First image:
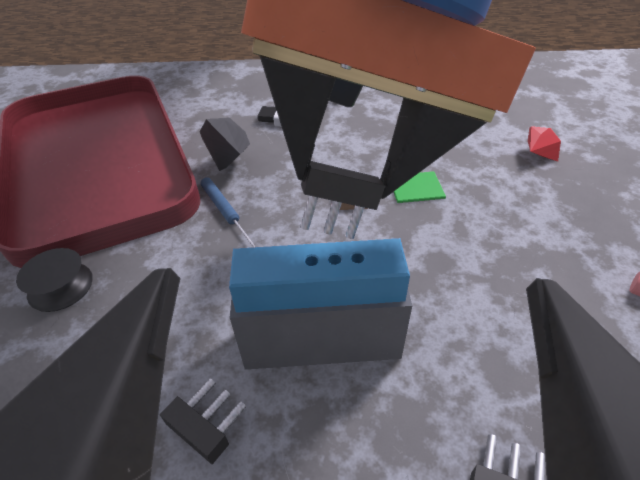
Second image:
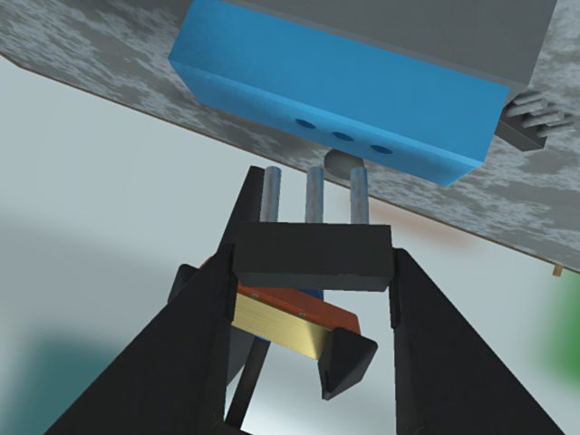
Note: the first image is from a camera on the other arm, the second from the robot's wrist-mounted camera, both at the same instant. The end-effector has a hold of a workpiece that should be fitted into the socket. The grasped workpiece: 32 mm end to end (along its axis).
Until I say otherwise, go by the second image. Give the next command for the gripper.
Swing the workpiece's tail end 17° left and 22° away from the camera, pivoting on its leading end. Twist it 2° clockwise, as seen from its tail end. Move the workpiece 4 mm right and 6 mm away from the camera. Then slide it straight in.
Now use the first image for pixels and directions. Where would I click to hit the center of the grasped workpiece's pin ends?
(327, 232)
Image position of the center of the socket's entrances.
(334, 258)
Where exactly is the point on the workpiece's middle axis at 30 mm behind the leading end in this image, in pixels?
(344, 177)
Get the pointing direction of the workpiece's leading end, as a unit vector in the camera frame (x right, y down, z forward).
[-0.27, 0.88, 0.40]
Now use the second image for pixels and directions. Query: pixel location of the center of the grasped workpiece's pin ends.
(315, 171)
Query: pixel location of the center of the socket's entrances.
(342, 138)
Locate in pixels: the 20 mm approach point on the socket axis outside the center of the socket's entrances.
(318, 199)
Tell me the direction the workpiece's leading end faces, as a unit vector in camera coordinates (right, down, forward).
[0.06, -0.89, 0.44]
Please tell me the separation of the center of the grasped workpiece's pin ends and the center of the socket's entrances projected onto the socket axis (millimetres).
14 mm
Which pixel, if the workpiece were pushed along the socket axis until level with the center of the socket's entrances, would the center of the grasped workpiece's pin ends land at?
(332, 127)
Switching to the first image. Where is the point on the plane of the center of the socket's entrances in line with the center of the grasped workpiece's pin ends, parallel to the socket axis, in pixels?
(327, 250)
